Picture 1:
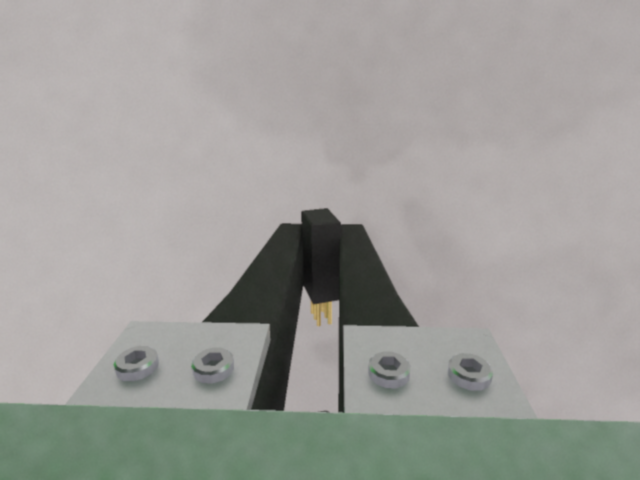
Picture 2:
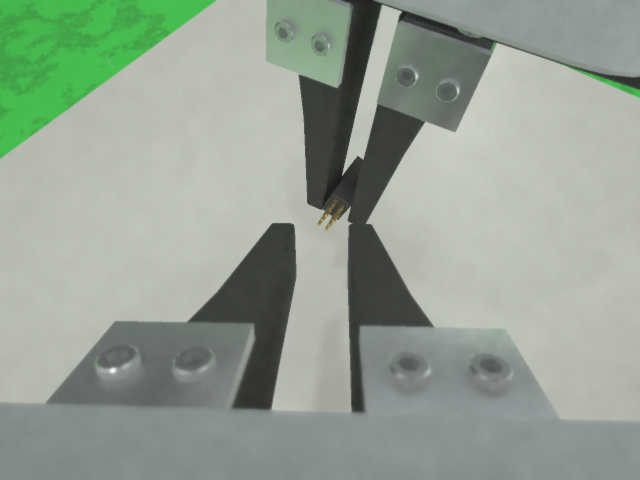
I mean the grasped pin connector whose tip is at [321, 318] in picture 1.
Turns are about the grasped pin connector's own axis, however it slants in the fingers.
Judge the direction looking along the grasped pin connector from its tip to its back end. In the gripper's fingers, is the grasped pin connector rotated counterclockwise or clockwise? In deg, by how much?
Clockwise, 19 deg
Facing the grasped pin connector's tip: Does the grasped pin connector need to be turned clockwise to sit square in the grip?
No
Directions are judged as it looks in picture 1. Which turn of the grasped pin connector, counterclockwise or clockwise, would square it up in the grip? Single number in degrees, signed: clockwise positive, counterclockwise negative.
19
